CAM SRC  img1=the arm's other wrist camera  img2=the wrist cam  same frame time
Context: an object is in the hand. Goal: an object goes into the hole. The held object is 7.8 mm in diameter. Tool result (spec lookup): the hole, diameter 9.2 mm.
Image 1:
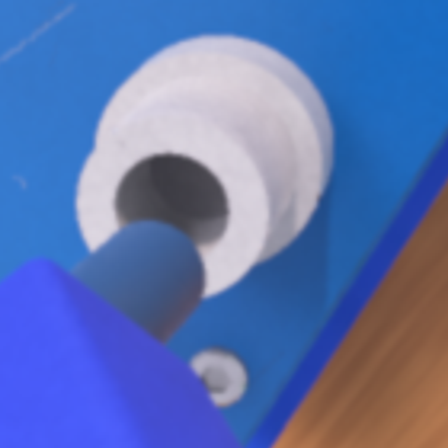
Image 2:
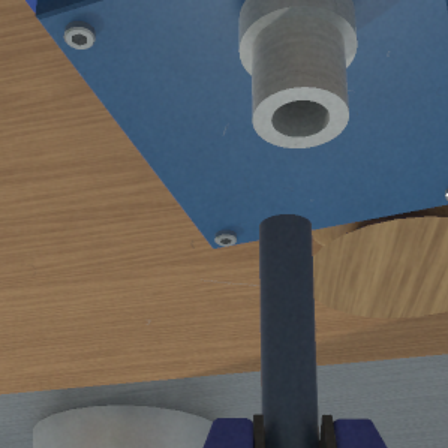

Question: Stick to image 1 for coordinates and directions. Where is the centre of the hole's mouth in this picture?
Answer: (171, 208)
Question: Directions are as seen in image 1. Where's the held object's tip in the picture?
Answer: (151, 275)
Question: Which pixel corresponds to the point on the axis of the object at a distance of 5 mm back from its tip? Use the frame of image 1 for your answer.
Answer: (132, 293)
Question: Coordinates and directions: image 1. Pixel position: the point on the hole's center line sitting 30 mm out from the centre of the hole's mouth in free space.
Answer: (75, 334)
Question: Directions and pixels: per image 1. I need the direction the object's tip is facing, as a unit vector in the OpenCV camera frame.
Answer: [0.41, -0.23, 0.88]
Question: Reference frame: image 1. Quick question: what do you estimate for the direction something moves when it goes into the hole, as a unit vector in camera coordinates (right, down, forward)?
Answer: [0.37, -0.28, 0.89]
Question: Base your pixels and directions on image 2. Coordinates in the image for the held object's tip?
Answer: (285, 226)
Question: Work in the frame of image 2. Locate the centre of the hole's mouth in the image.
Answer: (300, 119)
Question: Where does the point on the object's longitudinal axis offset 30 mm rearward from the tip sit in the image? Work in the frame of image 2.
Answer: (290, 423)
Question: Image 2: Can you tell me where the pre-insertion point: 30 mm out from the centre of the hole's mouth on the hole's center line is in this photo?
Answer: (307, 289)
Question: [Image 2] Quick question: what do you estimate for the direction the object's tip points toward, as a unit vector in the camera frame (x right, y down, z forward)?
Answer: [0.01, -0.95, 0.32]
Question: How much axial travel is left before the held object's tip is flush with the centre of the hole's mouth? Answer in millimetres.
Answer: 20.1 mm
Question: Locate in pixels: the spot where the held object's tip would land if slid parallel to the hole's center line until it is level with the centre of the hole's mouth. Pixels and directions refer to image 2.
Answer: (282, 115)
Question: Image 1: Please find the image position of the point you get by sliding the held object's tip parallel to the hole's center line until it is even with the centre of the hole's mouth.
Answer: (208, 196)
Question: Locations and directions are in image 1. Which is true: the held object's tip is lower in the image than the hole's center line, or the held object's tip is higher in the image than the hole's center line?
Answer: higher
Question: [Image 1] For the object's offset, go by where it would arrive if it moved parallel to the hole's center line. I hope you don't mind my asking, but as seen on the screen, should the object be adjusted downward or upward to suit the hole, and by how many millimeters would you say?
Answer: Downward, 1.3 mm
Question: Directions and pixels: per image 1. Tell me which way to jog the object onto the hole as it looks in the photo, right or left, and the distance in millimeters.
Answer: Left, 2.8 millimeters
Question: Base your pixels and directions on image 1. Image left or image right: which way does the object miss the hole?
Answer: Image right
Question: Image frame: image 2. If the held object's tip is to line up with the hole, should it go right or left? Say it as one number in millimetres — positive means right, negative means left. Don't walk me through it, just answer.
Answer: 2.9
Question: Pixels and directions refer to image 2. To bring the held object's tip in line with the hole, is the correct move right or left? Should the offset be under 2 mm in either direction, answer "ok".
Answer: right
